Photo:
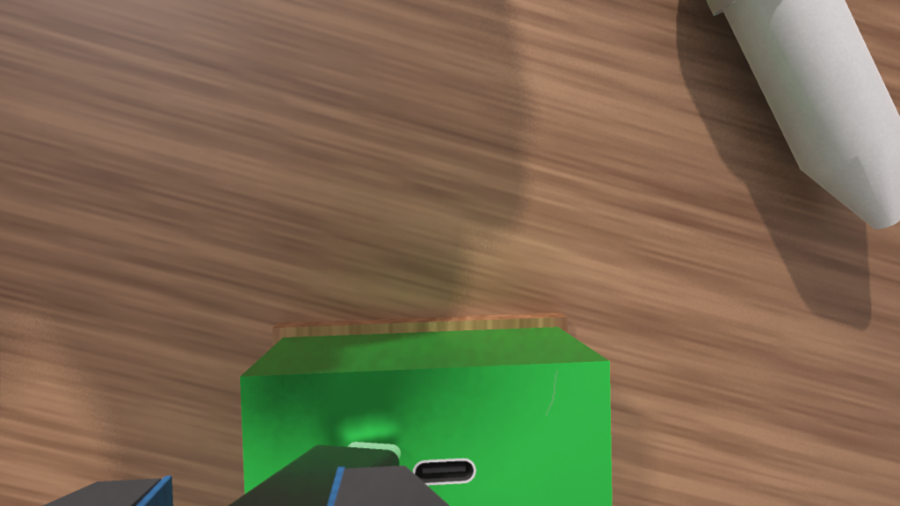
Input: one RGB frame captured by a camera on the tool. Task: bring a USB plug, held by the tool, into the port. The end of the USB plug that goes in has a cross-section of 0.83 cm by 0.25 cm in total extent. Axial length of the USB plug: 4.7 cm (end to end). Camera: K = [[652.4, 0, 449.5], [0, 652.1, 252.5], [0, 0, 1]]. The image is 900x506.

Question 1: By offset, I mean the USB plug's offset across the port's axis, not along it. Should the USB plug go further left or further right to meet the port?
right

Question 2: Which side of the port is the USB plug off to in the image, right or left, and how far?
Left, 10.4 mm

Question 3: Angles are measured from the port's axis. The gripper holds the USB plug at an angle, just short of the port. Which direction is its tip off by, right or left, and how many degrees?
Right, 20 degrees

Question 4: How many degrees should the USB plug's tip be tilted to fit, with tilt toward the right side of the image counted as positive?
-20°

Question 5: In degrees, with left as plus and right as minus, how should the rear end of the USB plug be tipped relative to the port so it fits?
-20°

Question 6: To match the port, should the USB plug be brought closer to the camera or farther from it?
Farther

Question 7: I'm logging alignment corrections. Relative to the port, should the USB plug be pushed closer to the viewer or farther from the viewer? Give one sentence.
It should be pushed farther from the viewer.

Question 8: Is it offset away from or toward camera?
Toward
